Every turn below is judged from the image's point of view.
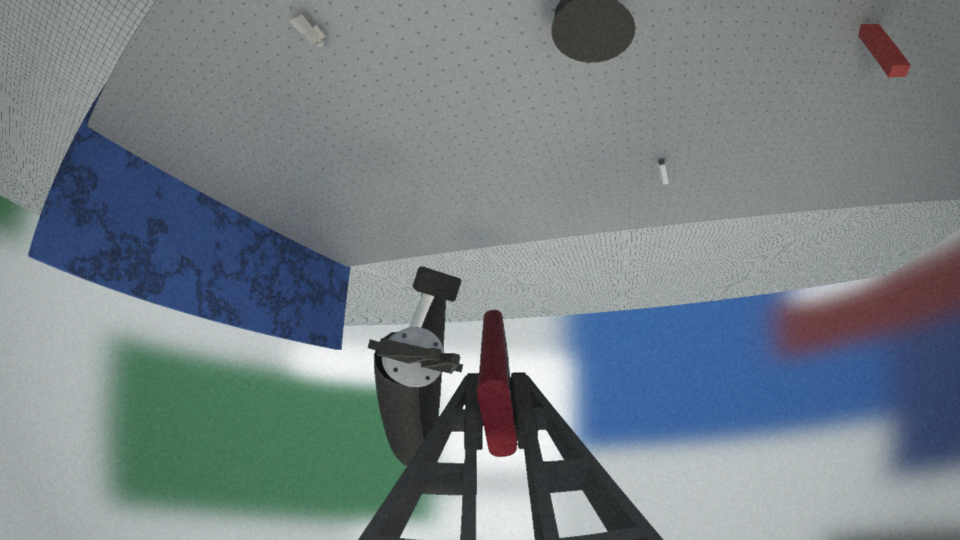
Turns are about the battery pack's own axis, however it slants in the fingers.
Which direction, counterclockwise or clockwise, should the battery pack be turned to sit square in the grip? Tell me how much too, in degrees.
9 deg clockwise
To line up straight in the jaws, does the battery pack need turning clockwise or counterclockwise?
clockwise
